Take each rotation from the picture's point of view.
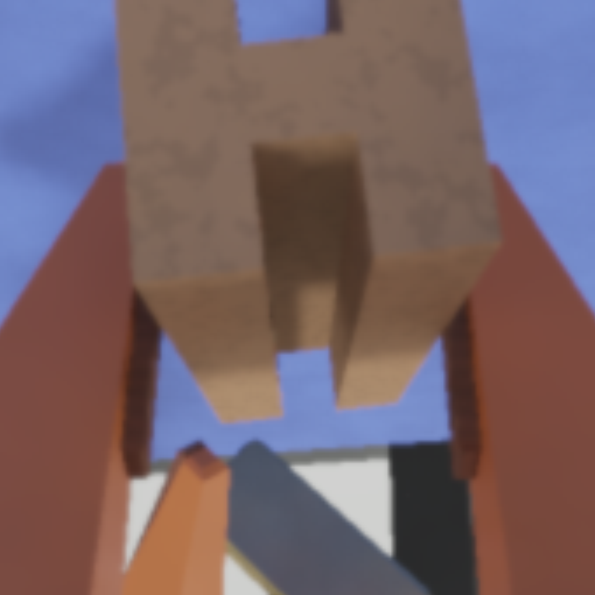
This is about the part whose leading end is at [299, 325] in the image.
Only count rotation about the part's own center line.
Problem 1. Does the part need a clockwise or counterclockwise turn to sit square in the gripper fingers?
Clockwise
